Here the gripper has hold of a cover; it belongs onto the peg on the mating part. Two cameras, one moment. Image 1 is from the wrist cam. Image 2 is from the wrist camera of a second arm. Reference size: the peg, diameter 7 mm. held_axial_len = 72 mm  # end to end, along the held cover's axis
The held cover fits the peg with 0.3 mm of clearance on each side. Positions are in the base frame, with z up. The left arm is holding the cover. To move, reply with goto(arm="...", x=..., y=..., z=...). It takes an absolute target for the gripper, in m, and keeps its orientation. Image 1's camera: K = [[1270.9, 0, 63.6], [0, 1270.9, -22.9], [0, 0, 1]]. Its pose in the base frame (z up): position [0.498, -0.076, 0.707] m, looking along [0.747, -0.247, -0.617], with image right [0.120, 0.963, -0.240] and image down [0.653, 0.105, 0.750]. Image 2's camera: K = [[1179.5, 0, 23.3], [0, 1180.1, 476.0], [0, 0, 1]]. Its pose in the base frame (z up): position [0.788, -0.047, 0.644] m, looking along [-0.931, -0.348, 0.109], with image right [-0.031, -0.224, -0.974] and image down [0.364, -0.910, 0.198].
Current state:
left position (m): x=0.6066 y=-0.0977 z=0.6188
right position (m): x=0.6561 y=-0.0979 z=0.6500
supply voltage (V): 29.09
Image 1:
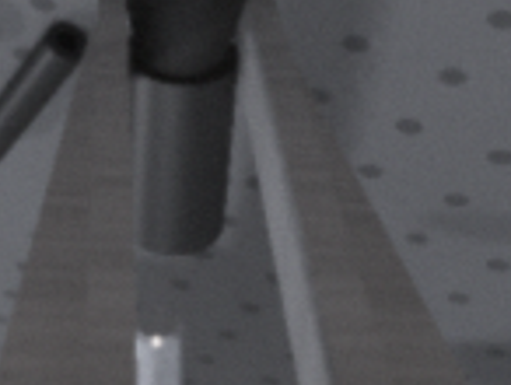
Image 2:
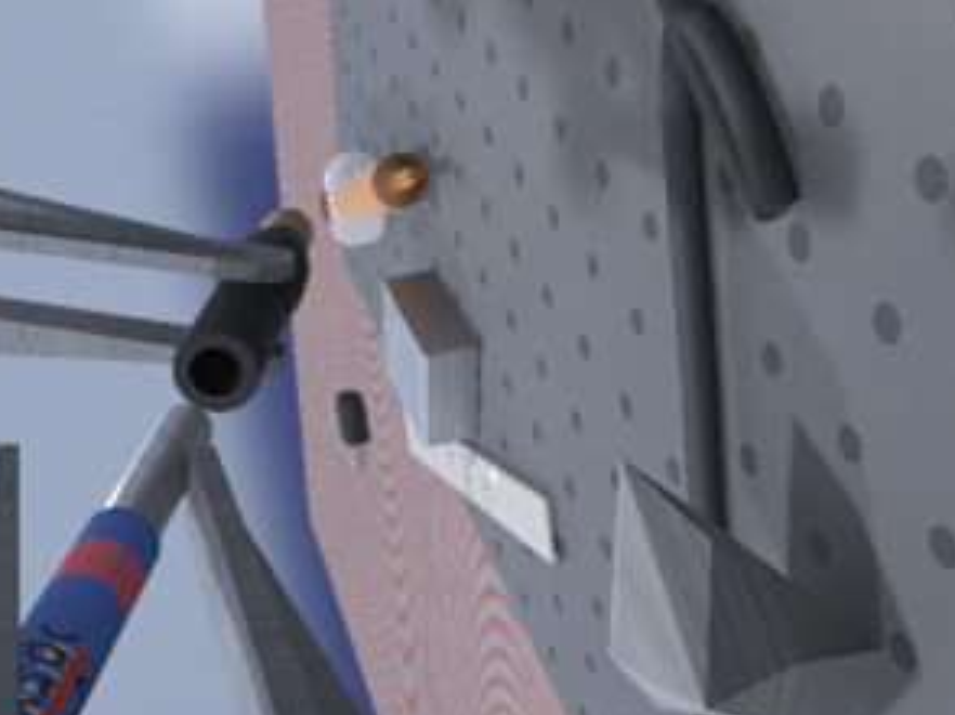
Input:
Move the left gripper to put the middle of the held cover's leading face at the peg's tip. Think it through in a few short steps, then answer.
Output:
Now at x=0.6066 y=-0.0977 z=0.6188
Move by x=0.0151 y=-0.0017 z=0.0057
x: 0.6066 + 0.0151 = 0.6217
y: -0.0977 - 0.0017 = -0.0994
z: 0.6188 + 0.0057 = 0.6245
Final answer: goto(arm="left", x=0.6217, y=-0.0994, z=0.6245)
